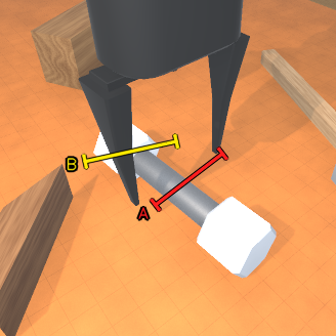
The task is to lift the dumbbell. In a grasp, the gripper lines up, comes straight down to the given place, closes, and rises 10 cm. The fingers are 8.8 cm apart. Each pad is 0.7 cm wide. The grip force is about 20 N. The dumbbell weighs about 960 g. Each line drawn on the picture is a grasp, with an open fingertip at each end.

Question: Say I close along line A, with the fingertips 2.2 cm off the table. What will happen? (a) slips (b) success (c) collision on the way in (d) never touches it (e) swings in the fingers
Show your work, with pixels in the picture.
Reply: Open fingertips: (155, 204) and (222, 153)
Way in: clear.
The fingers overlap it by 1.3 cm from their tips.
Width at the pads: 2.3 cm
Once gripped, the pads press on it head-on.
Weight: about 960 g
Center of mass: (175, 188), 0.0 cm horizontally from the middle of where it's gripped
The pads can hold that.
Answer: b
